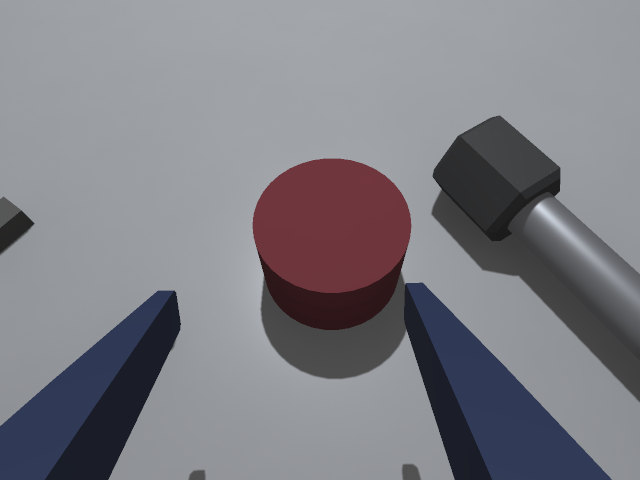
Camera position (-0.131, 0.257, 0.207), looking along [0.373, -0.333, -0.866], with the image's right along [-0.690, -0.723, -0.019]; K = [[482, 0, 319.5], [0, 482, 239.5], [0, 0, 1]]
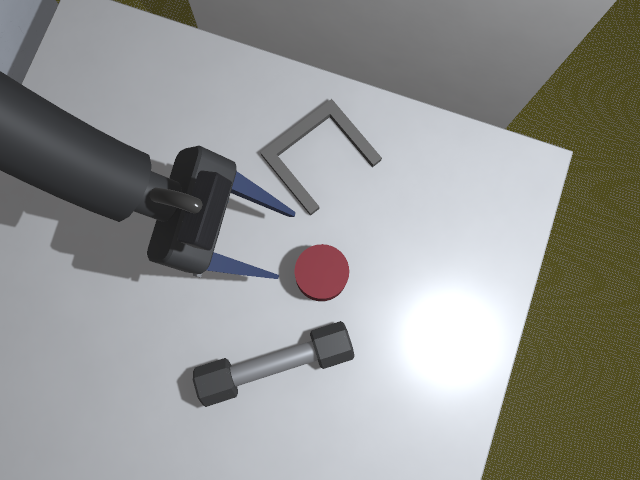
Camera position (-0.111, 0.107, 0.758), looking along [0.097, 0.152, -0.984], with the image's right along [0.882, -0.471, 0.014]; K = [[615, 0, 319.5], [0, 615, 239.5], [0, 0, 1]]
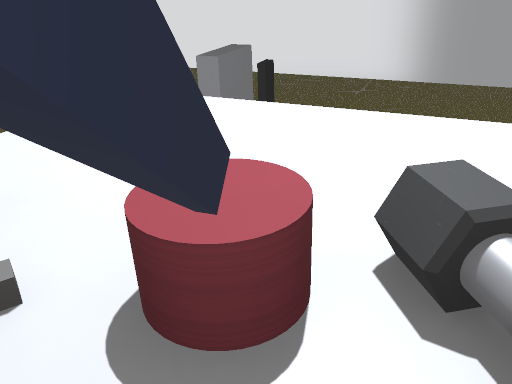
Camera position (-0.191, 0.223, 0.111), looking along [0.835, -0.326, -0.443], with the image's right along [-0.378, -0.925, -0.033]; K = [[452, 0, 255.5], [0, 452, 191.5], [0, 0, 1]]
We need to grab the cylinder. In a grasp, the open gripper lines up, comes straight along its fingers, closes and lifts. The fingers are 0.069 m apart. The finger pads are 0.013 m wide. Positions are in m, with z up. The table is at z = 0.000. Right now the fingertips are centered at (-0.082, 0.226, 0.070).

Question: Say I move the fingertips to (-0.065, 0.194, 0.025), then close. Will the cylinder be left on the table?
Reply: No.

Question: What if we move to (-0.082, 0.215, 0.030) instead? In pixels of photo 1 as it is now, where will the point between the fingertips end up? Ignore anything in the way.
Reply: (320, 324)

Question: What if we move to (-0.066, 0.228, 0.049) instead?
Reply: (262, 298)

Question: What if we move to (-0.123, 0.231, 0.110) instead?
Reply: (397, 383)

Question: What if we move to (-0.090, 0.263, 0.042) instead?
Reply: (229, 427)

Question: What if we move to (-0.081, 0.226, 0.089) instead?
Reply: (284, 275)

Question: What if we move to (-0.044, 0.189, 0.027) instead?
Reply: (304, 229)

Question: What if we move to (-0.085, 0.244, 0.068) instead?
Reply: (256, 353)
